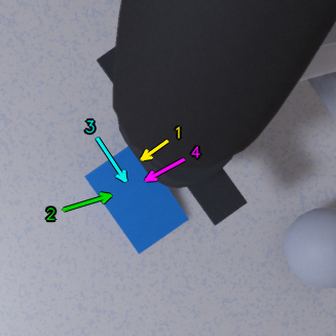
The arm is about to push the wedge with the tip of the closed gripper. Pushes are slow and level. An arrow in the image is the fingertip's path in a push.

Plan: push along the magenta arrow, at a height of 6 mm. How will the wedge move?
It slides along with almost no turn.
